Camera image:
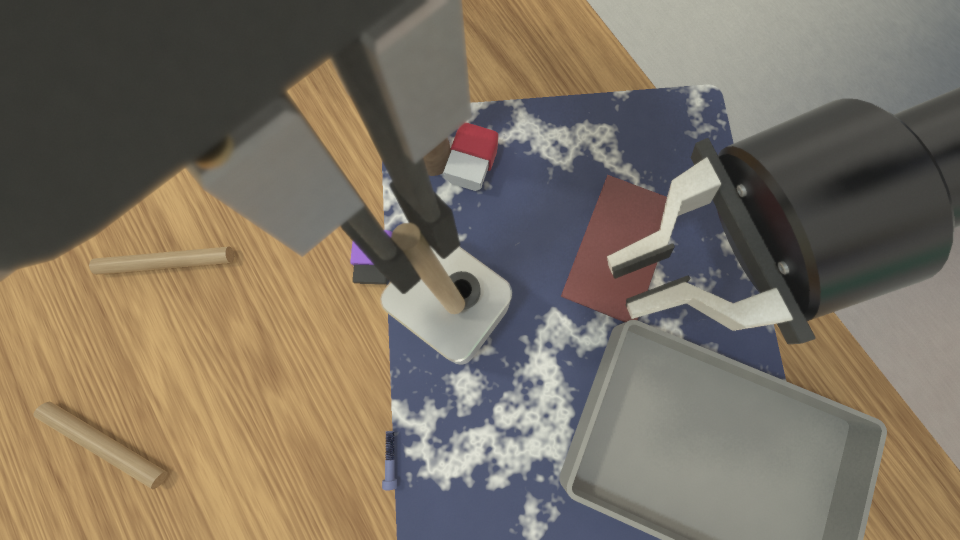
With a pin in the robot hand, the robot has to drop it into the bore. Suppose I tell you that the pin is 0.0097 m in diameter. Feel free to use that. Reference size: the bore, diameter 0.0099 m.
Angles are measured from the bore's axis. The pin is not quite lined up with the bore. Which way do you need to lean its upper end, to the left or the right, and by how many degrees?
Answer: To the right, 8°

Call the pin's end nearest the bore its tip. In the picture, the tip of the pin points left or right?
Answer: right

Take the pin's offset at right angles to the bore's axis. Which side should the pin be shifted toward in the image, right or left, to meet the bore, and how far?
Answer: Right, 3.1 mm

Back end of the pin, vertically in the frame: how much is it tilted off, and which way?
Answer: 7°, up

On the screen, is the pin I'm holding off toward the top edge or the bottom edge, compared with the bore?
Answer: bottom

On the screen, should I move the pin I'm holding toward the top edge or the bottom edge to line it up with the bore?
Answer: top

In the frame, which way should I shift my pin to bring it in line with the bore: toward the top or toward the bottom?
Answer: top
